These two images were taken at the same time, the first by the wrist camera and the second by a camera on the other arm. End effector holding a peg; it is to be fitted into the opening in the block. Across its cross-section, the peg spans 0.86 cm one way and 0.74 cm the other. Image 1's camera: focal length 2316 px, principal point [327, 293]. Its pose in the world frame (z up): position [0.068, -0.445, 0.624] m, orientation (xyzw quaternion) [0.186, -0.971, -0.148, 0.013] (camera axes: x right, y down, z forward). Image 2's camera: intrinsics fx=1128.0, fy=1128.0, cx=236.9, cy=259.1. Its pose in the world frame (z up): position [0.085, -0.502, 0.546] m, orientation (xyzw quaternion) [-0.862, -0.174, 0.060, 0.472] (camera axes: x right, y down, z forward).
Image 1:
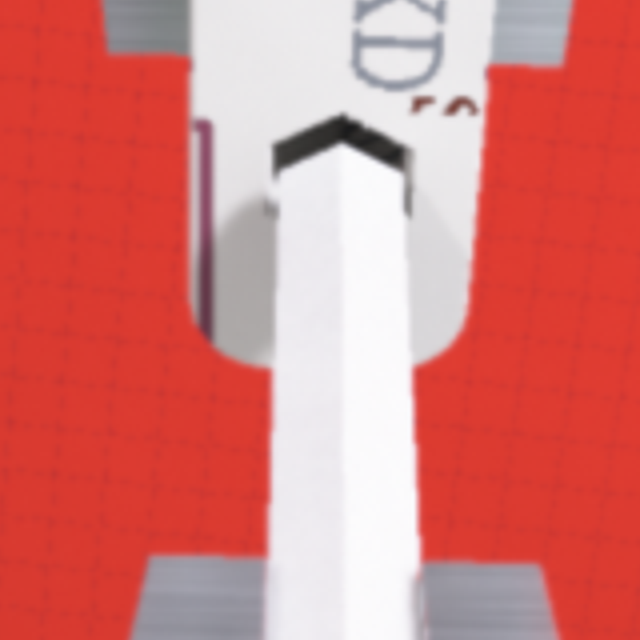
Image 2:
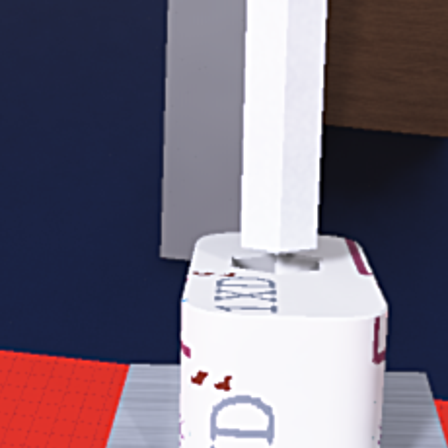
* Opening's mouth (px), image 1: [339, 183]
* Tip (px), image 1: [339, 198]
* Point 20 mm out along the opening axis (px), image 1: [340, 390]
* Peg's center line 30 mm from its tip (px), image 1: [341, 535]
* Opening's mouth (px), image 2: [277, 262]
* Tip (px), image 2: [278, 246]
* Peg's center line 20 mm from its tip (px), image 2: [284, 43]
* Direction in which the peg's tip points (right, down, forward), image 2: [-0.03, 0.98, 0.22]
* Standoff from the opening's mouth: 1.7 mm
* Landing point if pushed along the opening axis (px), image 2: [277, 262]
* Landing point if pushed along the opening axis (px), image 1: [339, 183]

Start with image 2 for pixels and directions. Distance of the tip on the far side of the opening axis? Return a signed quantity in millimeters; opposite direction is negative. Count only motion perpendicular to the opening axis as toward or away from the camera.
0.0
